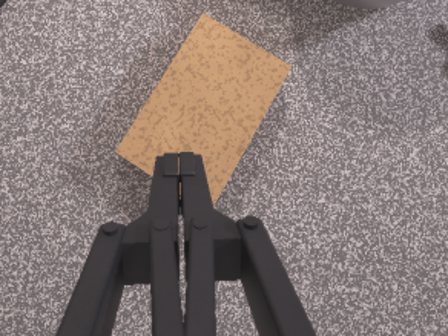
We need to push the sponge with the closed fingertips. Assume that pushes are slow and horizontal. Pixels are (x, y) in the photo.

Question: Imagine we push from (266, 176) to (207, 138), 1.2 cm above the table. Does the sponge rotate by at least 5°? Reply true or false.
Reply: true
